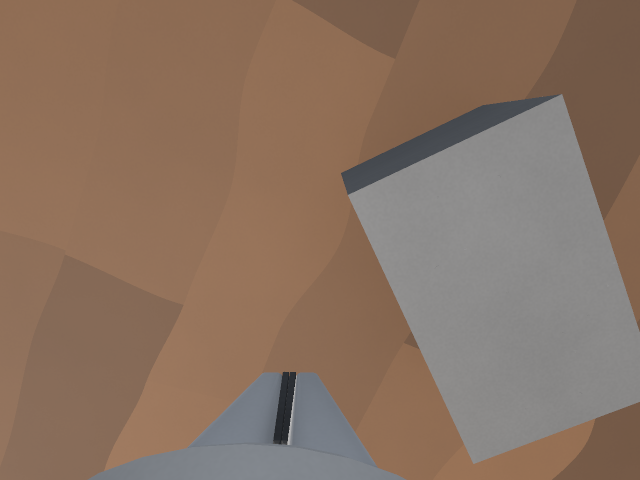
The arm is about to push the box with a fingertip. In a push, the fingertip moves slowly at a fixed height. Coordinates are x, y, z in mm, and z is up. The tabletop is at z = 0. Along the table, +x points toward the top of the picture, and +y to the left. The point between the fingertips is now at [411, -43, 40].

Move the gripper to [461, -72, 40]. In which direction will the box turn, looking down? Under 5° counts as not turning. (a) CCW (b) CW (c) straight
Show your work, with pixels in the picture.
The push goes from [289, 383] to [405, 199].
In the picture, it goes mostly up.
The center of mass is at [478, 268]. Projected to the push's height, it's at [499, 288].
The push's line passes left of the center of mass.
Pushing up, left of the center of mass, turns it clockwise.
Answer: b

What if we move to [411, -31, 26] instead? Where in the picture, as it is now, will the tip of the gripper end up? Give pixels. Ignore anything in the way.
[255, 356]

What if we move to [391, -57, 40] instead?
[338, 442]

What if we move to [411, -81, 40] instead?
[430, 384]

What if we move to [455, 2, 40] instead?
[107, 225]

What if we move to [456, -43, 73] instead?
[269, 262]
